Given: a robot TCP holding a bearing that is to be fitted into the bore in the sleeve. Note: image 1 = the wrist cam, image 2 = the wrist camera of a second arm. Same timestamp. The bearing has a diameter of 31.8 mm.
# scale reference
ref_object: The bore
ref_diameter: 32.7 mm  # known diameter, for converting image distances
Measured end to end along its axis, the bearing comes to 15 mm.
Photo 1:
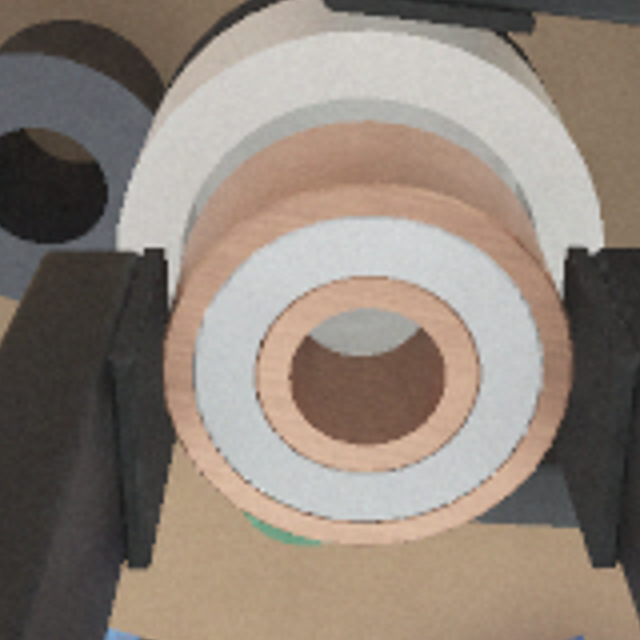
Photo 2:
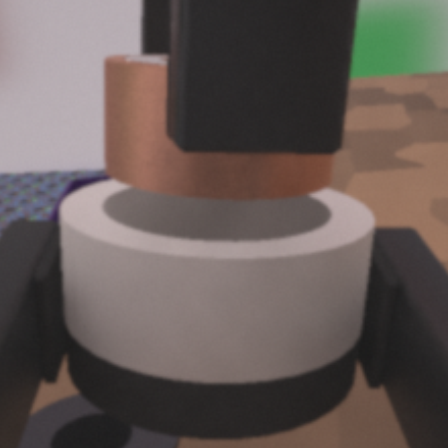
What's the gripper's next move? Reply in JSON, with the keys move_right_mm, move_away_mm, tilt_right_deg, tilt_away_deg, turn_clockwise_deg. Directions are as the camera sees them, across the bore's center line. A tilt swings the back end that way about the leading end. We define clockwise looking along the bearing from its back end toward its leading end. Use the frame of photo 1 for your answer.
{"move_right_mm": -0.1, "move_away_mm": 0.0, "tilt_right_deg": 0, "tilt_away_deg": 1, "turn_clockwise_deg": 0}
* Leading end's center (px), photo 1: (362, 295)
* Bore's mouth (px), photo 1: (359, 270)
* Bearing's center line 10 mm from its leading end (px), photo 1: (365, 349)
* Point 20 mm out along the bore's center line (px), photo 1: (366, 381)
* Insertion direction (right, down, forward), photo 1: [0.00, -0.44, 0.90]
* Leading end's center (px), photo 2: (218, 170)
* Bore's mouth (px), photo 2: (216, 205)
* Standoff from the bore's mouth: 5.1 mm
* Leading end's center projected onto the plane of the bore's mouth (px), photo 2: (216, 205)
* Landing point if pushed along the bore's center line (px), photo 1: (360, 270)
